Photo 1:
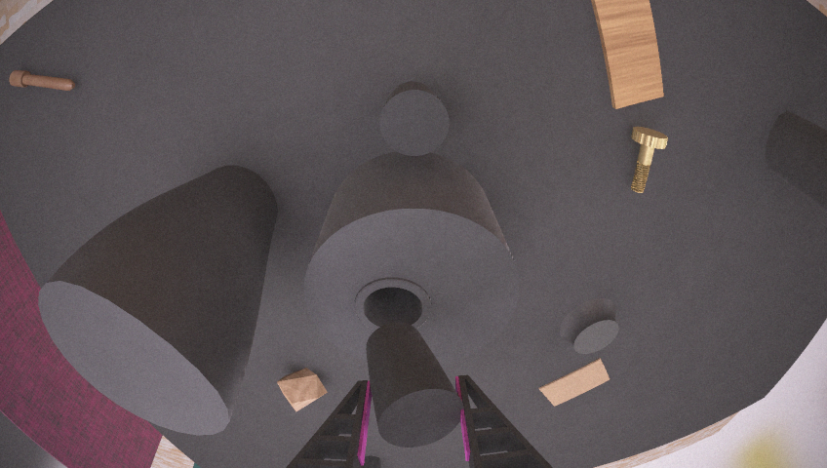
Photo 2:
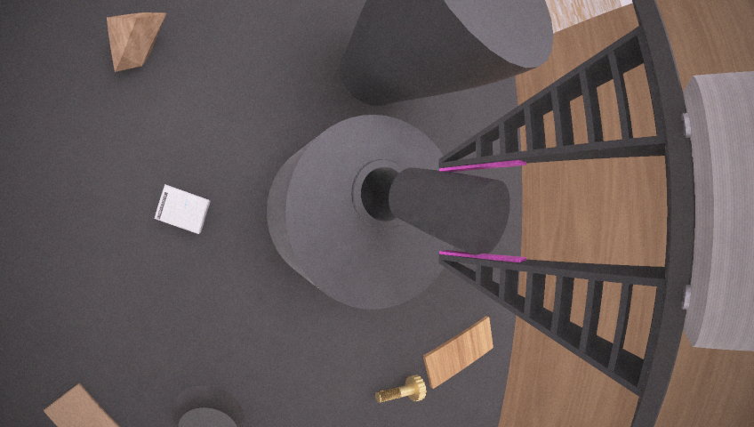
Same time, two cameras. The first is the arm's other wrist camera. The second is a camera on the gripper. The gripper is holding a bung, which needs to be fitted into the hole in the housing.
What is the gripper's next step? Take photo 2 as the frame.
Tilt the bung's rear end 15° up in the image and 11° closer to the camera, pivoting on its tip. Move the bung 0.8 mm up in the image. Then slide it straight in.
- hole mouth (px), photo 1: [392, 309]
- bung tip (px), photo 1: [394, 346]
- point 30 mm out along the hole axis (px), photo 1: [391, 373]
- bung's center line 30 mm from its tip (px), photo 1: [416, 406]
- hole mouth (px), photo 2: [385, 194]
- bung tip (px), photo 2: [408, 194]
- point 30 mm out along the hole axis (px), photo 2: [427, 190]
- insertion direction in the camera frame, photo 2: [-0.45, 0.00, 0.89]
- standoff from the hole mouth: 18.3 mm
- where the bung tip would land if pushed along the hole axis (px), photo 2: [385, 196]
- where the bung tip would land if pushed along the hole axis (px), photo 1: [395, 309]

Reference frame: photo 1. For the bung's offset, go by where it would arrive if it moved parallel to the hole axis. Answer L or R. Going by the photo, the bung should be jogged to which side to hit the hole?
L

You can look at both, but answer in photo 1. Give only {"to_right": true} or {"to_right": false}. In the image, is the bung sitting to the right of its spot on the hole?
{"to_right": true}
